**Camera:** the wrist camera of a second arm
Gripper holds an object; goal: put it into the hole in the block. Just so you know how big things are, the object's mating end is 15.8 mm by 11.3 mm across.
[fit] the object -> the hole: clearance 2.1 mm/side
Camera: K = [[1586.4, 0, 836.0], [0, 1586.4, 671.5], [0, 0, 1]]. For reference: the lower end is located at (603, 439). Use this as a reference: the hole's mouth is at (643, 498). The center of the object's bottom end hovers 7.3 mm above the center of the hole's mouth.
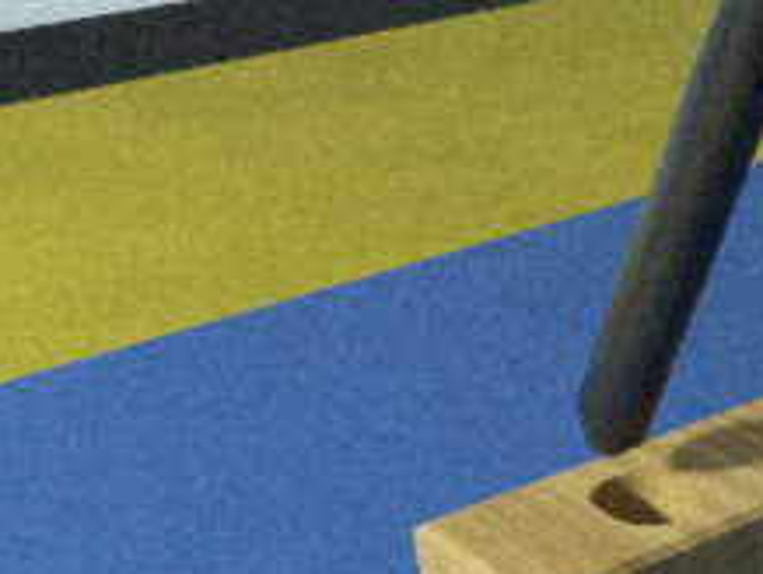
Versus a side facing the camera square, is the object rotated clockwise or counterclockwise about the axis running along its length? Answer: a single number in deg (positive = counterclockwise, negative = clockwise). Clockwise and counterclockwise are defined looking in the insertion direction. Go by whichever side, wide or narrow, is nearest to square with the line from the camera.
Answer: 20.8
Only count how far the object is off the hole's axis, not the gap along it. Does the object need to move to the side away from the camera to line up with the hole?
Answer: No
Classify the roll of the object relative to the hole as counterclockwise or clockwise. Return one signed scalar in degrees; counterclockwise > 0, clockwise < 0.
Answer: -24.4
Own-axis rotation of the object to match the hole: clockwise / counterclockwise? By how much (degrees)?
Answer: counterclockwise, 24.4°
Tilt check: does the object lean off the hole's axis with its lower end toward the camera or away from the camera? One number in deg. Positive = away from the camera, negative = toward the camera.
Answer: 8.4
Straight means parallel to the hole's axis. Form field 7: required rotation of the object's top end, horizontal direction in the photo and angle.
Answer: Left, 21.7°
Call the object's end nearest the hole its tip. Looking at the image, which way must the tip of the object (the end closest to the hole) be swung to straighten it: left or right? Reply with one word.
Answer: right
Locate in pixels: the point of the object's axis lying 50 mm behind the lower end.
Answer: (702, 169)
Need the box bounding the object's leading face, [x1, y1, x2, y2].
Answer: [582, 422, 624, 456]
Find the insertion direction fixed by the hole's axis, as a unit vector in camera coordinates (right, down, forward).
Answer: [0.01, 0.83, 0.56]
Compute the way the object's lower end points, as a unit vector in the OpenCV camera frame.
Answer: [-0.38, 0.72, 0.58]
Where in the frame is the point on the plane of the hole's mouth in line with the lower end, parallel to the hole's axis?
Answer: (607, 478)
